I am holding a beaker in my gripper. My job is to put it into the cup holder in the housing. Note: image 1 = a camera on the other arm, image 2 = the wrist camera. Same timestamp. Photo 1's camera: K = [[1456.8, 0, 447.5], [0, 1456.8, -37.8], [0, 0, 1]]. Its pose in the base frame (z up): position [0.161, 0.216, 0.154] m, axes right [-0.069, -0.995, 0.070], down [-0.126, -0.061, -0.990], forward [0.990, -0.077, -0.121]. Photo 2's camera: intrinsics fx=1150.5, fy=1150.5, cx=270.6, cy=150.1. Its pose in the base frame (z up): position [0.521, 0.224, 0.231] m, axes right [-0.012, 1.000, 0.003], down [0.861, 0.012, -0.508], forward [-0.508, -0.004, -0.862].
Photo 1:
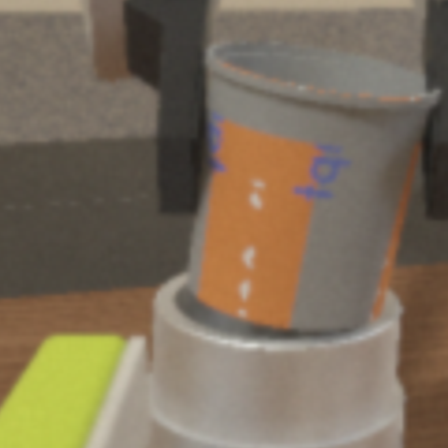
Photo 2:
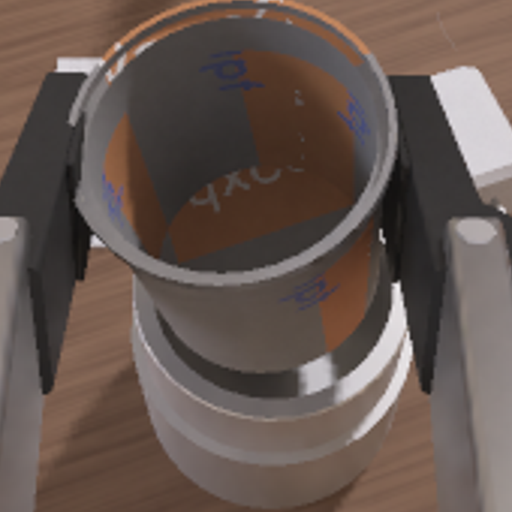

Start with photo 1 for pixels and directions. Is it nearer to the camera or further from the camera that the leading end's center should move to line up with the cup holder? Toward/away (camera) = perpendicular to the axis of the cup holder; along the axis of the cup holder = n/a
Further
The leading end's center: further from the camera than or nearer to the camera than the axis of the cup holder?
Nearer
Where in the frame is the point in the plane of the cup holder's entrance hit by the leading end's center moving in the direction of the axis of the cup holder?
(285, 304)
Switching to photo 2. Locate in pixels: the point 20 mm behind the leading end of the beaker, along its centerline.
(251, 211)
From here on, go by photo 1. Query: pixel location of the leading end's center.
(285, 292)
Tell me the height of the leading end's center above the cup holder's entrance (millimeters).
2.3 mm
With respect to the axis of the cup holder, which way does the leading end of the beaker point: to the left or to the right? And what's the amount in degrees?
Left, 6°
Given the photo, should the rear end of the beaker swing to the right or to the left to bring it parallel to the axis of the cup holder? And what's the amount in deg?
Left, 6°
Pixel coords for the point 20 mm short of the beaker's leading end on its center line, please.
(302, 194)
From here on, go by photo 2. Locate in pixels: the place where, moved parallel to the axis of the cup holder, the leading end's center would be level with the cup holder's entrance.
(265, 268)
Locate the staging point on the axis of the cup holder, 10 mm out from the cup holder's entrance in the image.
(273, 257)
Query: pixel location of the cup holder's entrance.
(273, 282)
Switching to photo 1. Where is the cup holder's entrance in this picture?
(279, 299)
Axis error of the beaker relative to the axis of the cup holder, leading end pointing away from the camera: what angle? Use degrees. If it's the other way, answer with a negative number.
-1
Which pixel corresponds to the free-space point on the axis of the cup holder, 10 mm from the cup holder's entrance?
(281, 250)
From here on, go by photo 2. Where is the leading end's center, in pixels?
(265, 263)
